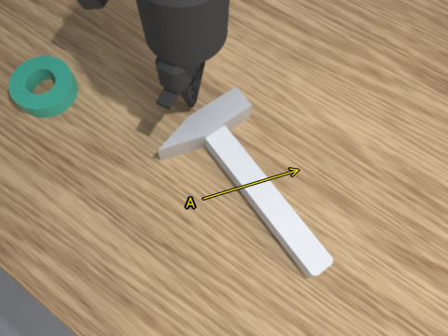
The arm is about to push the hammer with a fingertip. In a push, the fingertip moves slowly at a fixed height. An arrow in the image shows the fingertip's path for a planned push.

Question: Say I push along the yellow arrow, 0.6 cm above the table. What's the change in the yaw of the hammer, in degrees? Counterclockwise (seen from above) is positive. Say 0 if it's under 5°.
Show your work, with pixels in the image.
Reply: The push goes from (203, 198) to (298, 170).
In the image, it goes mostly right.
The center of mass is at (215, 129).
The push's line passes below the center of mass.
Pushing right, below the center of mass, turns it counterclockwise.
Answer: 39
